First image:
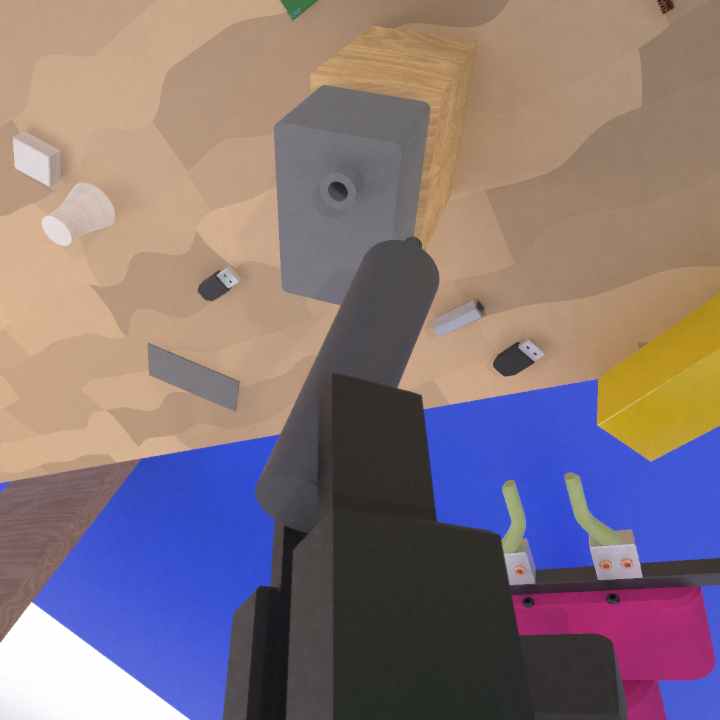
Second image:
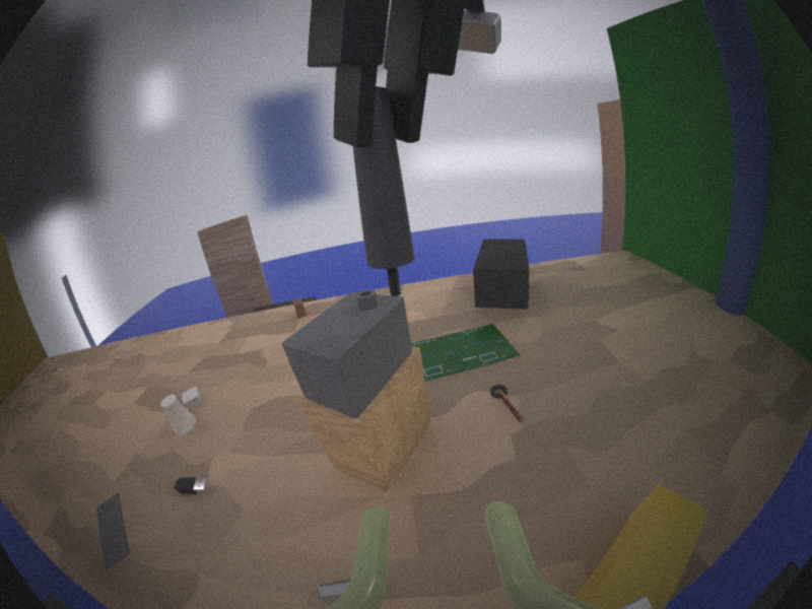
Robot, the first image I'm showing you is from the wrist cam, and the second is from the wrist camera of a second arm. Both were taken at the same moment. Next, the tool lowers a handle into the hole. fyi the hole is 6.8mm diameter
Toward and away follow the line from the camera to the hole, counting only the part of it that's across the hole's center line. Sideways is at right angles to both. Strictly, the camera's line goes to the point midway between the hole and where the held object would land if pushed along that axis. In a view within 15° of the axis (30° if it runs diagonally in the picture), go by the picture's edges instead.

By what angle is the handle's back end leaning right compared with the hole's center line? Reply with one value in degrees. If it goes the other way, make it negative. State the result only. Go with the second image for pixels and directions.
1
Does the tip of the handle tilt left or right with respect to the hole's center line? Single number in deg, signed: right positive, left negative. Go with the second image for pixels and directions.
-1
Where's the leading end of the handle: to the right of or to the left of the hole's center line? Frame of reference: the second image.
Right
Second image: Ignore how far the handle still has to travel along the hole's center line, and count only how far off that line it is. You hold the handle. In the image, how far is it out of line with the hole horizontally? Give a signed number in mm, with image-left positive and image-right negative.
-17 mm
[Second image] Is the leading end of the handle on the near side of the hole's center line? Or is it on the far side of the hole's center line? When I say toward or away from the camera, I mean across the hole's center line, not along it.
Near side
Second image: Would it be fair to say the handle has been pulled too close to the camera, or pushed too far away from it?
pulled
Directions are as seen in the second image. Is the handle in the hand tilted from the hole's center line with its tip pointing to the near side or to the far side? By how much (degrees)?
Far side, 1°
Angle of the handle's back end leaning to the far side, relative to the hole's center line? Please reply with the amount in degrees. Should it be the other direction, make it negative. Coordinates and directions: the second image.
-1
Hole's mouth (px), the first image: [337, 191]
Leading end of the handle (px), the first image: [413, 244]
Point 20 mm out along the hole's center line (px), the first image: [315, 220]
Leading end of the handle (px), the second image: [395, 294]
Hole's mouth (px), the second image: [365, 294]
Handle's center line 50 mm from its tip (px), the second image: [381, 197]
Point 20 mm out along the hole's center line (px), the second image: [358, 262]
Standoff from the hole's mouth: 6 mm
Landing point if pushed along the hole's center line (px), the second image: [397, 305]
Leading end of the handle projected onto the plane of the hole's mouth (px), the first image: [418, 234]
